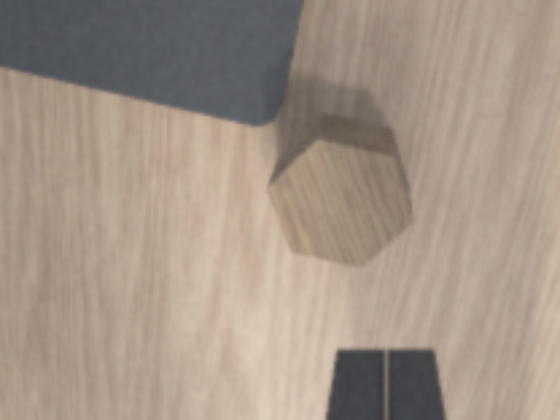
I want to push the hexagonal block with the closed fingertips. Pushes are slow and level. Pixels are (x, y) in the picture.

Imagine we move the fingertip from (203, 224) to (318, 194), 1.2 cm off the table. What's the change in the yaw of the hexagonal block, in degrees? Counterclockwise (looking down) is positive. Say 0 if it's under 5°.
0
